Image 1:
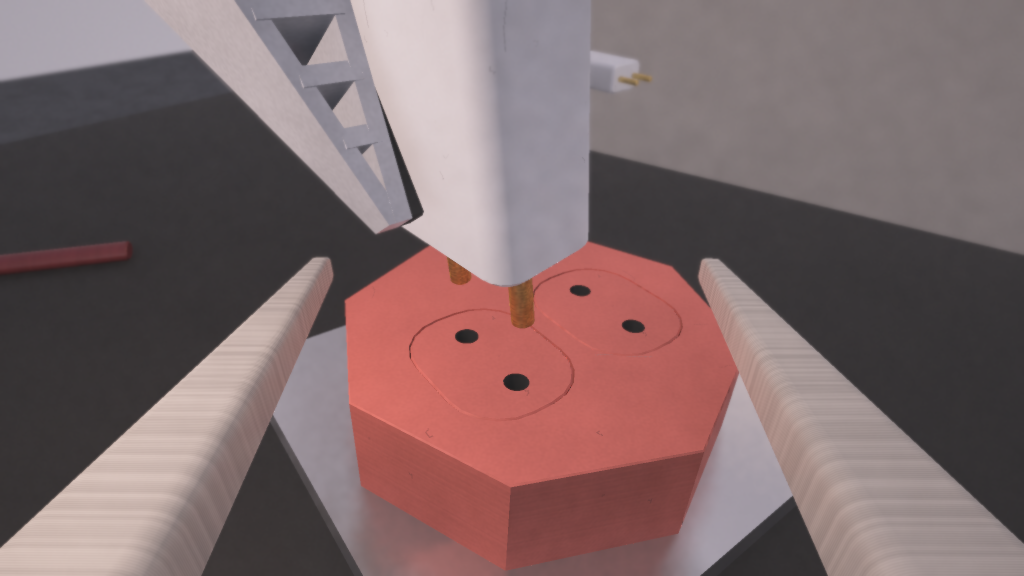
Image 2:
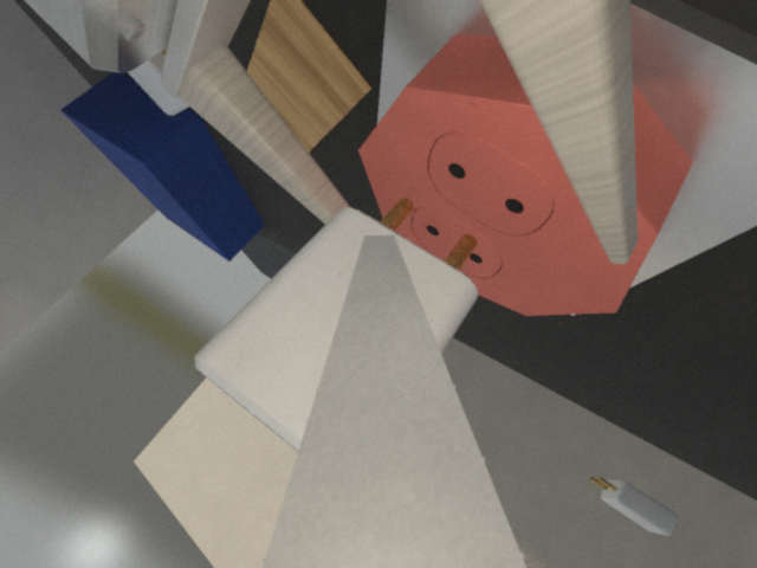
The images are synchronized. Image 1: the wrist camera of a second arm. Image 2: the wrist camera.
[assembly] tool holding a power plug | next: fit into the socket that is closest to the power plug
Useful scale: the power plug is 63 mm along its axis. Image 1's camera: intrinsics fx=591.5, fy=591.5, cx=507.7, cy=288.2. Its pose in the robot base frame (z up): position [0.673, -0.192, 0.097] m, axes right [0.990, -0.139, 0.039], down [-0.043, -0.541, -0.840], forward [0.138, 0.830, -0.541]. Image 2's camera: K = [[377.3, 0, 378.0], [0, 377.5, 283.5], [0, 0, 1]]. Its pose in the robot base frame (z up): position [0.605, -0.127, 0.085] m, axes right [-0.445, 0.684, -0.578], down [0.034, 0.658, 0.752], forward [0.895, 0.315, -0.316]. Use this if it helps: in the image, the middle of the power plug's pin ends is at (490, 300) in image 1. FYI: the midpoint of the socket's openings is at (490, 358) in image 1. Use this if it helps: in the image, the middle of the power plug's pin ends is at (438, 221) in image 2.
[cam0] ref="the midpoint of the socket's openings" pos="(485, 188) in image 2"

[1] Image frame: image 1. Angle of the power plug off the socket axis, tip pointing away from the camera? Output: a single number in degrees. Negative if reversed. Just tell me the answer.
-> 5
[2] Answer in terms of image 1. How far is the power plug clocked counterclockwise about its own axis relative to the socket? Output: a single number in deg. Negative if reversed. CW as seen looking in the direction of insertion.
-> 4
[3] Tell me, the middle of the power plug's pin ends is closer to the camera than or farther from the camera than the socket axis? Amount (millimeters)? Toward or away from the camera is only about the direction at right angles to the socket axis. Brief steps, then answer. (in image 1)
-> Image 1: tip at (490, 300), socket at (490, 358)
Image 2: tip at (438, 221), socket at (485, 188)
Let g be the gap along the axis, d the offset away from image 1's camera, and s the offset to the right in image 1
s ≈ -0.3 mm
In image 1 it looks 11.2 mm out along the axis: 0.77 g + 0.64 d = 11.2
In image 2 it looks -4.8 mm across the axis (right is positive): 0.85 d - 0.53 s = -4.8
Solving: g = 19.4 mm, d = -5.8 mm
Answer: closer, 5.8 mm
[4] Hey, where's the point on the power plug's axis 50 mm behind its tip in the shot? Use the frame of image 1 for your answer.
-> (459, 30)
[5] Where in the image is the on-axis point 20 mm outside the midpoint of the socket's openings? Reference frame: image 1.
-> (492, 281)
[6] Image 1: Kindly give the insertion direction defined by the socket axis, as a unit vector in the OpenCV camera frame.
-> [-0.04, 0.84, 0.54]
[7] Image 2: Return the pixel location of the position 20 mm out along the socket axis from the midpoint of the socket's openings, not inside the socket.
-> (448, 238)
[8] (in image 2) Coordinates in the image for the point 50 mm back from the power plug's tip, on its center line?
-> (315, 375)
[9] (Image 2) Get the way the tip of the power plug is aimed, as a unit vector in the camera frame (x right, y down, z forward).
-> [0.57, -0.70, 0.44]
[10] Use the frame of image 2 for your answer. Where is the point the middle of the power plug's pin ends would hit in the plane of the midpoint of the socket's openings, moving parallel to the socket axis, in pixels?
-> (475, 172)
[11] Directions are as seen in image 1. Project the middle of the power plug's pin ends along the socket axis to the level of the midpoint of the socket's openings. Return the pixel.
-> (488, 375)
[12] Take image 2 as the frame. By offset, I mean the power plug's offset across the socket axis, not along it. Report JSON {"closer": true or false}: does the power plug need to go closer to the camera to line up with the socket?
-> {"closer": false}
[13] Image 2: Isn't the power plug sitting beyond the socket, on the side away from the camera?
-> No
